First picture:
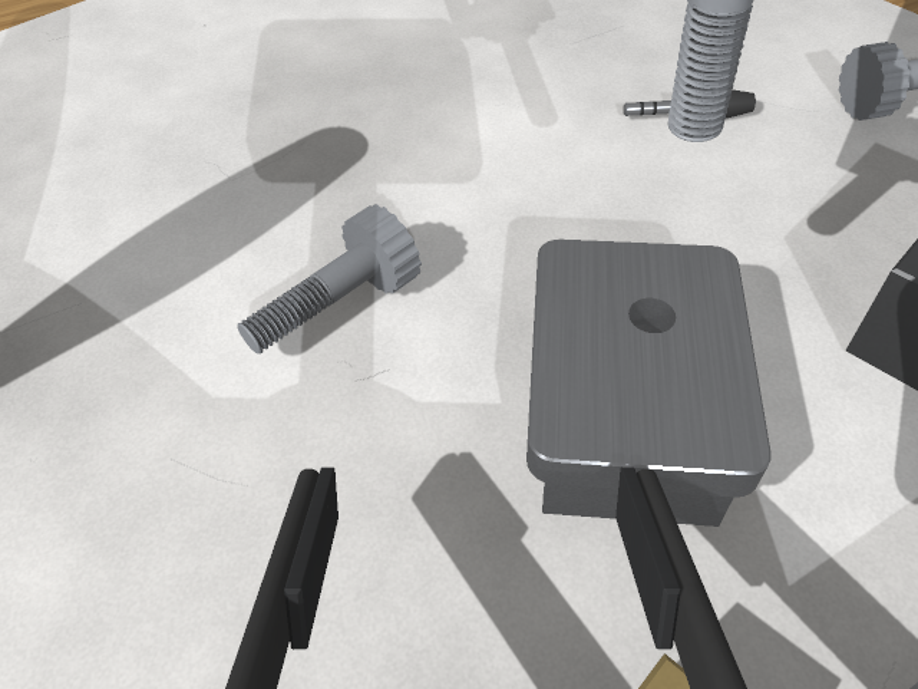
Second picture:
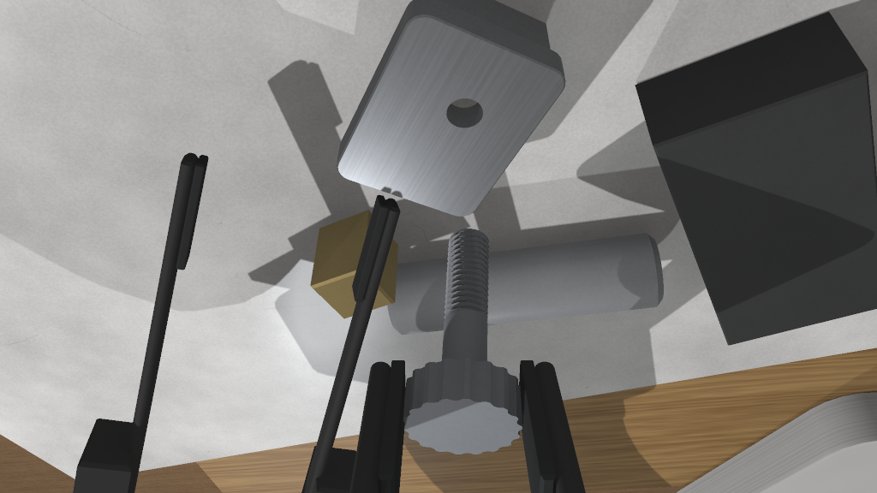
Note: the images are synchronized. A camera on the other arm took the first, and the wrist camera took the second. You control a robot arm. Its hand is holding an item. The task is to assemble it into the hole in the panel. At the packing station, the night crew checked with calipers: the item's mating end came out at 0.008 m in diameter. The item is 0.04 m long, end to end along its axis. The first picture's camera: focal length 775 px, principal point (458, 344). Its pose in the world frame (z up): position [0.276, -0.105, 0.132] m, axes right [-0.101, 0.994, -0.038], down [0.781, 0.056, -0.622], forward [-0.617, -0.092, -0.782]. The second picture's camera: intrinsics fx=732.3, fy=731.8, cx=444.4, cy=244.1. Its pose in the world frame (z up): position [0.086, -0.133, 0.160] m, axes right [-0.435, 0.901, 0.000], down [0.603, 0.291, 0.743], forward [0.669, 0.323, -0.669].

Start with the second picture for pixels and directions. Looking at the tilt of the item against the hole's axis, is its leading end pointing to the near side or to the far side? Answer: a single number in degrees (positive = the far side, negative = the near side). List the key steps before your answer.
If it were straight, the item would be seen about 48° from end-on
It's seen about 49° from end-on
Its back end leans 49 - 48 = 1° to the far side, so its leading end points to the near side
Final answer: -1

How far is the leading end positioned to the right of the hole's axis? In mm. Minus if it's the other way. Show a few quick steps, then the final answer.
Leading end at (468, 240), hole at (464, 113)
Gap along the axis ≈ 40.9 mm
Pushed straight in, it lands at (465, 110)
Its miss has a component of 0.4 px right
Scale that way ≈ 4.3 px/mm
Offset = 0.4 / 4.3 = 0.1 mm
Final answer: +0.1

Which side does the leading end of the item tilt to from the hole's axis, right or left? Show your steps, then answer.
Leading end at (468, 240)
30 mm back along its center line: (463, 374)
If it were straight, that would be at (472, 373)
The difference has a component of 9.1 px left
At about 5.95 px/mm, that's 9.1 / 5.95 = 1.5 mm
Its back end leans asin(1.5 / 30) = 3° that way, so its leading end points right
Final answer: right

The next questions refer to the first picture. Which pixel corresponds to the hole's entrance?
(652, 315)

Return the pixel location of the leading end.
(695, 125)

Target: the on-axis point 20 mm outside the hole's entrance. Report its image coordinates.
(671, 235)

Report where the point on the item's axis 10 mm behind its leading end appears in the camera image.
(707, 64)

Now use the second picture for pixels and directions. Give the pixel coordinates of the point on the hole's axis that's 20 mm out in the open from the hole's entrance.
(466, 171)

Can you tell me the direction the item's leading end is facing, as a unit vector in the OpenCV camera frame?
[0.05, -0.75, 0.65]

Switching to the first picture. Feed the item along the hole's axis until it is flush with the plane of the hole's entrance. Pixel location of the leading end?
(650, 312)

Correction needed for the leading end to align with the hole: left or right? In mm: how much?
0.4 mm right
